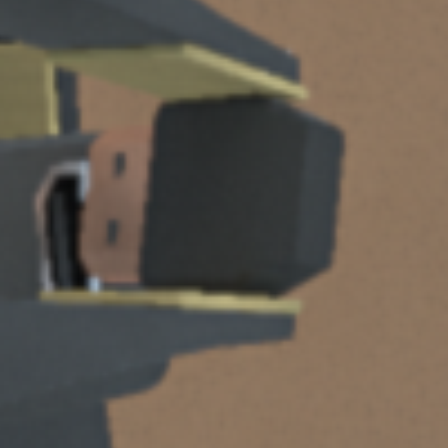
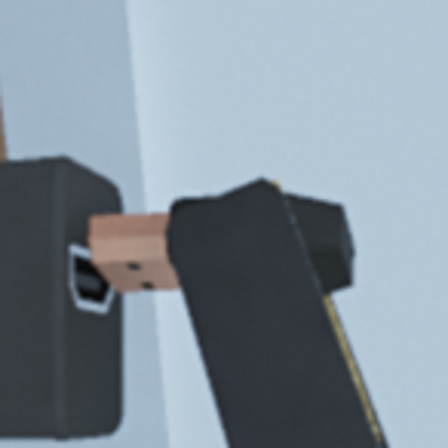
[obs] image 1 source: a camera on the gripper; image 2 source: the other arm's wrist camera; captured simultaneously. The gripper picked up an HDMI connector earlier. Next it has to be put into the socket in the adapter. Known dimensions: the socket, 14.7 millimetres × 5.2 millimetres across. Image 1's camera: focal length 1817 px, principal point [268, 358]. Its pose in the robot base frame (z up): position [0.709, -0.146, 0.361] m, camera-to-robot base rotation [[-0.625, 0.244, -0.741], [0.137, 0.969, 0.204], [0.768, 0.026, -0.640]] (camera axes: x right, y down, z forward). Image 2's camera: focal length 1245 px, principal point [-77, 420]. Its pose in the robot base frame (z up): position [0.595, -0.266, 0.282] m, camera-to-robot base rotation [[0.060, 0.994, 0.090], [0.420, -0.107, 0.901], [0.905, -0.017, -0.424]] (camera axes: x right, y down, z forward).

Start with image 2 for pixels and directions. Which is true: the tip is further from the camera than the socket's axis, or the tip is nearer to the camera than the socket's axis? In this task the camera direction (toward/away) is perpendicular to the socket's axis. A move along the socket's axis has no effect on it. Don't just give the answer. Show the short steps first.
Image 2: tip at [105, 259], socket at [91, 281]
Image 1: tip at [101, 203], socket at [68, 252]
Let g be the gap along the axis, d the offset away from image 2's camera, and s the offset downward in image 2
s ≈ -2.4 mm
In image 2 it looks 1.6 mm out along the axis: 0.95 g + 0.3 d = 1.6
In image 1 it looks -4.5 mm across the axis (down is positive): 0.98 d + 0.21 s = -4.5
Solving: g = 3.0 mm, d = -4.1 mm
Final answer: nearer

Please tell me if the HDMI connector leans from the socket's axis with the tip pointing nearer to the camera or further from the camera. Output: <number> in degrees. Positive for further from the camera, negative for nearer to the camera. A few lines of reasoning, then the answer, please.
Tip at [105, 259]
20 mm back along its center line: [287, 250]
If it were straight, that would be at [287, 250]
The difference has a component of 0.0 px nearer to the camera
At about 1.49 px/mm, that's 0.0 / 1.49 = 0.0 mm
Its tail end leans asin(0.0 / 20) = 0° that way
Final answer: 0

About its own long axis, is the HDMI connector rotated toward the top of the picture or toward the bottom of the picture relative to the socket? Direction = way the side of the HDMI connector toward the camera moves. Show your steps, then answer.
Across its tip, its midline runs from [104, 278] to [107, 241]
Matched to the socket, that would run from [105, 279] to [105, 239]
So it's rolled about 16° toward the top of the picture
Final answer: up

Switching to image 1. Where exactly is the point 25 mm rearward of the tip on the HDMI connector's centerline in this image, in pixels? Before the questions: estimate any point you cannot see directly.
[309, 195]

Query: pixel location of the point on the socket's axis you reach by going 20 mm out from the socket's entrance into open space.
[227, 250]

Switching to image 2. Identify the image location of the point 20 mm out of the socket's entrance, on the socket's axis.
[265, 273]

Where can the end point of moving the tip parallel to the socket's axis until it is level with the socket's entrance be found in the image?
[80, 260]

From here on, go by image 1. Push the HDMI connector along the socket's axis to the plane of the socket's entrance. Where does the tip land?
[78, 204]
